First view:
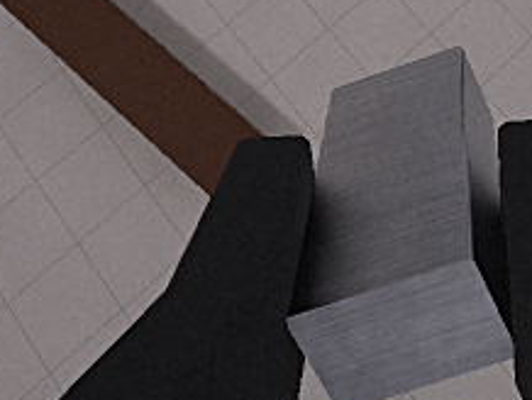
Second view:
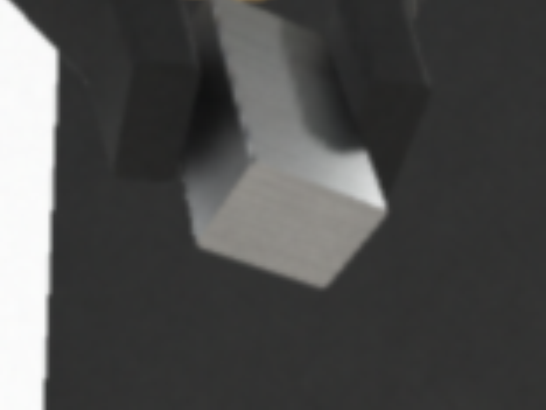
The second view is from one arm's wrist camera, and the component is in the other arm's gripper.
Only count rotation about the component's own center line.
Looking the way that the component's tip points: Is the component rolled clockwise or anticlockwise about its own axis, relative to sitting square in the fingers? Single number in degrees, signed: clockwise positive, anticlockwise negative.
-18
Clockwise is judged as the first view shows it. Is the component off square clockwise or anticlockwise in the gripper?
anticlockwise
